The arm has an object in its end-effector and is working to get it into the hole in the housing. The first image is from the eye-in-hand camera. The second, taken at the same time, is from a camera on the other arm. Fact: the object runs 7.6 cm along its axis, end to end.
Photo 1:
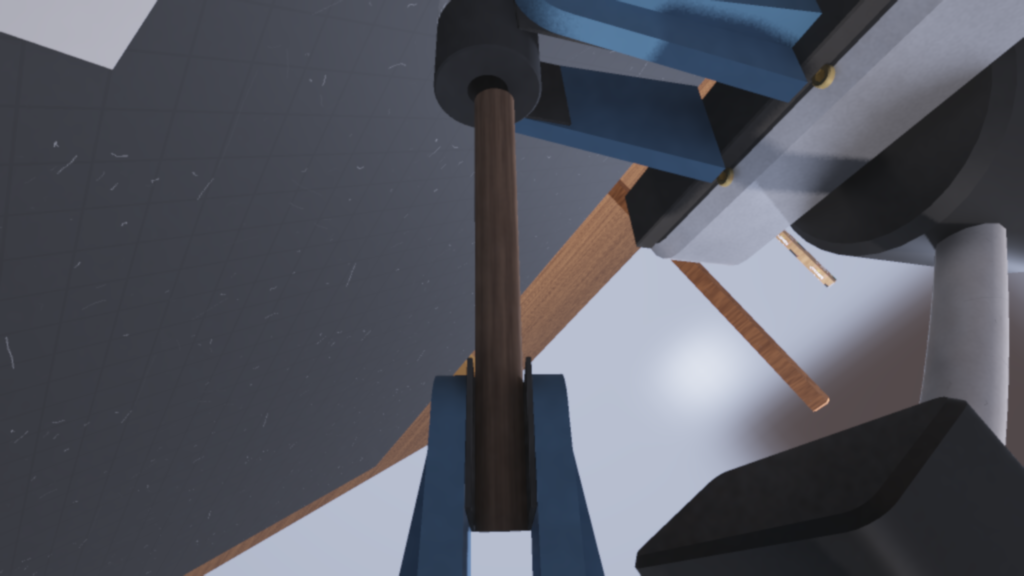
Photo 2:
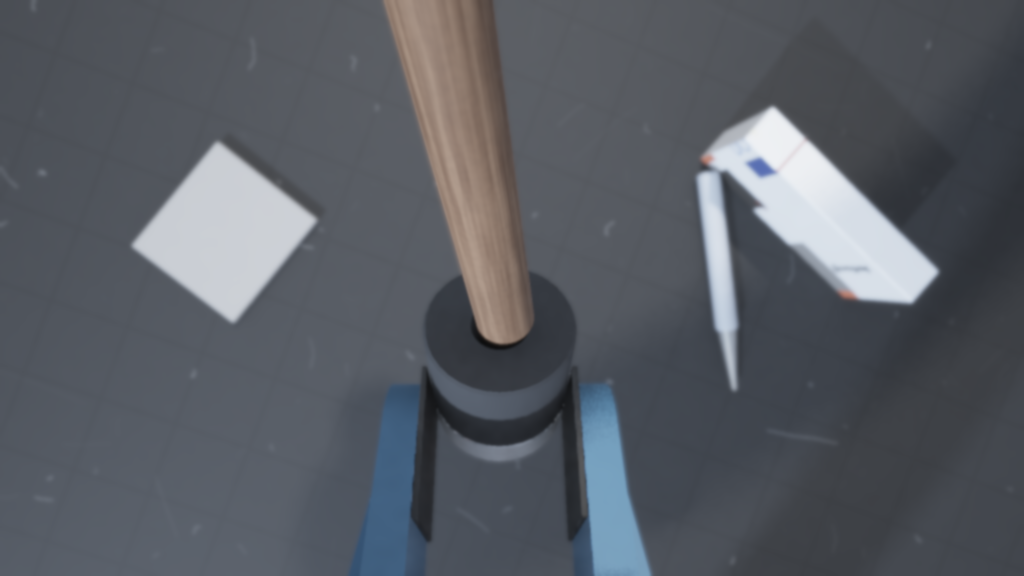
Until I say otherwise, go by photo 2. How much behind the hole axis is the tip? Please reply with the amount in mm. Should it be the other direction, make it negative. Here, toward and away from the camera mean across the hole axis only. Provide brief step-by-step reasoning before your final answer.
Photo 2: tip at (505, 317), hole at (499, 324)
Photo 1: tip at (494, 102), hole at (487, 91)
Let g be the gap along the axis, d the offset away from photo 2's camera, and s the offset to the right in photo 2
s ≈ 0.7 mm
In photo 2 it looks 0.9 mm out along the axis: 0.54 g + 0.84 d - 0.01 s = 0.9
In photo 1 it looks 1.9 mm out along the axis: 0.67 g - 0.23 d - 0.71 s = 1.9
Solving: g = 3.2 mm, d = -1.0 mm
=> -1.0

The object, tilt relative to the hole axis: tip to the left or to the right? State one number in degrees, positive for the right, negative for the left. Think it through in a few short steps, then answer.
Tip at (505, 317)
30 mm back along its center line: (469, 146)
If it were straight, that would be at (507, 134)
The difference has a component of 38.0 px to the left
At about 11.25 px/mm, that's 38.0 / 11.25 = 3.4 mm
Its back end leans asin(3.4 / 30) = 7° that way, so its tip points to the right
=> 7

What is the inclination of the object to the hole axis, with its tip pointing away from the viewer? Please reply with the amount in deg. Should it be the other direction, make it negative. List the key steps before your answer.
If it were straight, the object would be seen about 33° from end-on
It's seen about 31° from end-on
Its back end leans 33 - 31 = 2° toward the viewer, so its tip points away from the viewer
=> 2

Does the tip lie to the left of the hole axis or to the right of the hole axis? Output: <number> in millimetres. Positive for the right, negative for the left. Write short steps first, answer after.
Tip at (505, 317), hole at (499, 324)
Gap along the axis ≈ 3.3 mm
Pushed straight in, it lands at (505, 331)
Its miss has a component of 5.2 px to the right
Scale that way ≈ 7.46 px/mm
Offset = 5.2 / 7.46 = 0.7 mm
=> 0.7
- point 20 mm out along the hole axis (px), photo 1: (487, 170)
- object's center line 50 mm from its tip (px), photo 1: (498, 355)
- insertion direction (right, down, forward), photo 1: [-0.02, -0.86, 0.50]
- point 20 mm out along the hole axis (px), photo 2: (500, 225)
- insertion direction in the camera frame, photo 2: [-0.02, 0.59, 0.81]
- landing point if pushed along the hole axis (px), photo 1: (494, 90)

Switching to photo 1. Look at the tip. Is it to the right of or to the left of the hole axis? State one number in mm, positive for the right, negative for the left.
1.2
